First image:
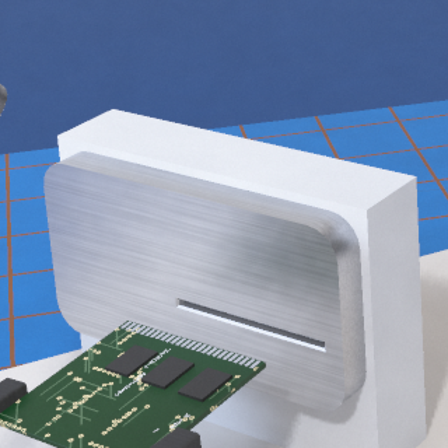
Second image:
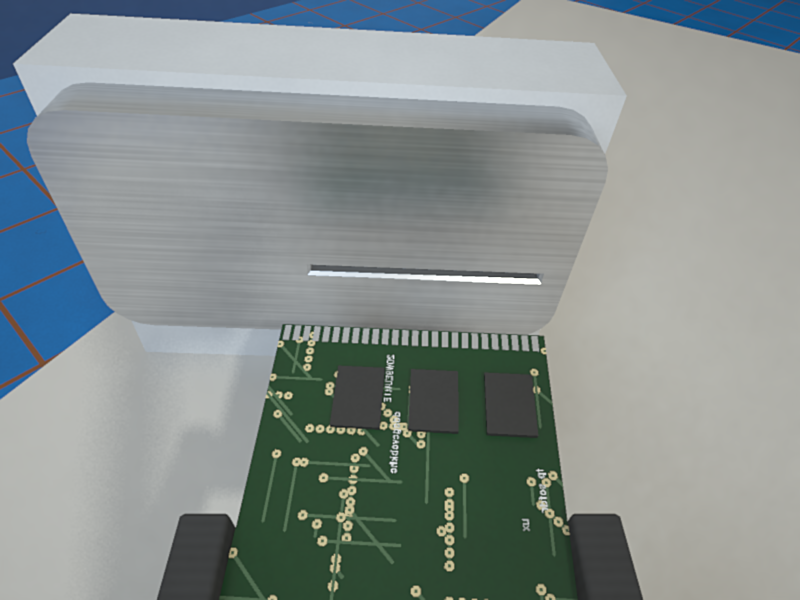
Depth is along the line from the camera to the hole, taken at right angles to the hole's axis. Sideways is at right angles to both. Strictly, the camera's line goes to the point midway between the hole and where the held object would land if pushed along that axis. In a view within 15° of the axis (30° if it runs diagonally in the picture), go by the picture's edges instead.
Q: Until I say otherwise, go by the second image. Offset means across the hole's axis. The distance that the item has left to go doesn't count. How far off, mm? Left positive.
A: 3.4 mm

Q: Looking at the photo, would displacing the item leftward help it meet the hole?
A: No

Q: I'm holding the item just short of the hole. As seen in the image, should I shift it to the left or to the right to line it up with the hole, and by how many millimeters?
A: To the right, 3.4 mm

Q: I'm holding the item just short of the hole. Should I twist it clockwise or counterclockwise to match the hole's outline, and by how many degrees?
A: Clockwise, 3.1 degrees.

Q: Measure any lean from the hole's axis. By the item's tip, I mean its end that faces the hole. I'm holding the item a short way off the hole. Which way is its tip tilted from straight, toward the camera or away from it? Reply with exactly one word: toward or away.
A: toward

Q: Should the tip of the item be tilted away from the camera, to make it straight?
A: Yes

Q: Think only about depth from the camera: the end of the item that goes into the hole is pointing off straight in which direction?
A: Toward the camera

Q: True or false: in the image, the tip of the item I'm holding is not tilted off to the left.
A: True

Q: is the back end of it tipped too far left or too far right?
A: left

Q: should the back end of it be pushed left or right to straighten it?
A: right

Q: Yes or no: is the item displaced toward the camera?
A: Yes
